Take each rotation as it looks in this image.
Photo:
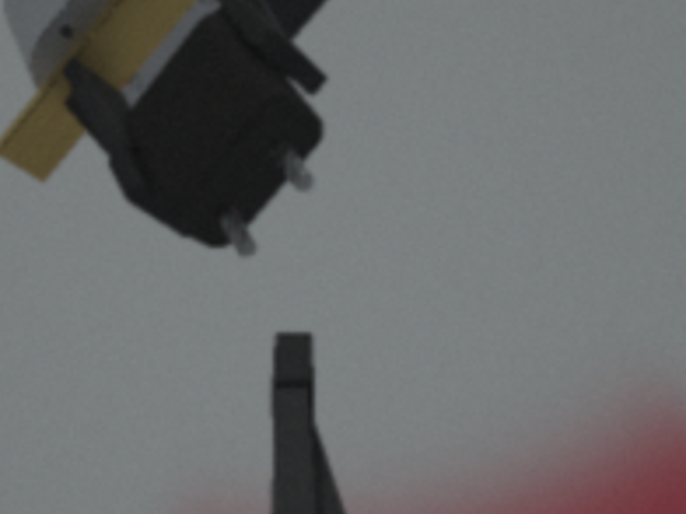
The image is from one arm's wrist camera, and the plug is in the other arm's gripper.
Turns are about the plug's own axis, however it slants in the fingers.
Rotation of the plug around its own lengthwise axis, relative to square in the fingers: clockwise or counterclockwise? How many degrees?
4° counterclockwise
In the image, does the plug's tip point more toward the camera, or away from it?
Toward
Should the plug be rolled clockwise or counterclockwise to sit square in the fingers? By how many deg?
4° clockwise
